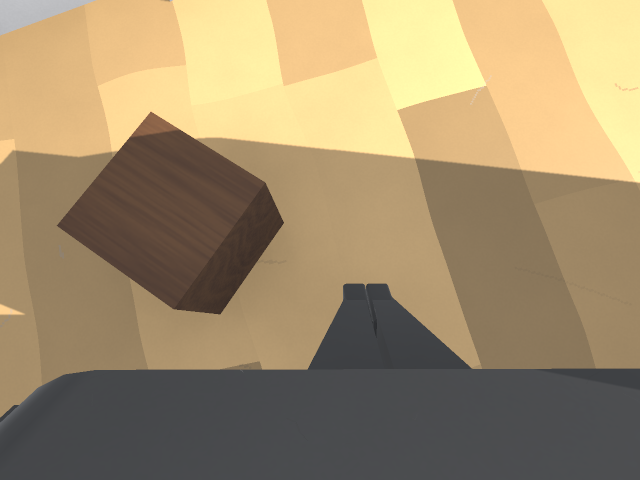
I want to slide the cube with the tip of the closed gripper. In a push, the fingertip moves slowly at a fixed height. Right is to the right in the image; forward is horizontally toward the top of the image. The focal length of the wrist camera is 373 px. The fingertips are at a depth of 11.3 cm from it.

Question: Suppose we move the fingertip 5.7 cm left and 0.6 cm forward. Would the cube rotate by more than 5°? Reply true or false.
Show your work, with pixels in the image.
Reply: The push goes from (364, 309) to (181, 289).
In the image, it goes mostly left.
The center of mass is at (189, 224). Projected to the push's height, it's at (199, 231).
The push's line passes below the center of mass.
Pushing left, below the center of mass, turns it clockwise.
Answer: true

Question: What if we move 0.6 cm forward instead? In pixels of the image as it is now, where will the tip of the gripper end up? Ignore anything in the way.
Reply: (364, 290)

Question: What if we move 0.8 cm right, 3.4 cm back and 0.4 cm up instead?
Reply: (399, 434)

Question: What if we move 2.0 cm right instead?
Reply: (431, 308)
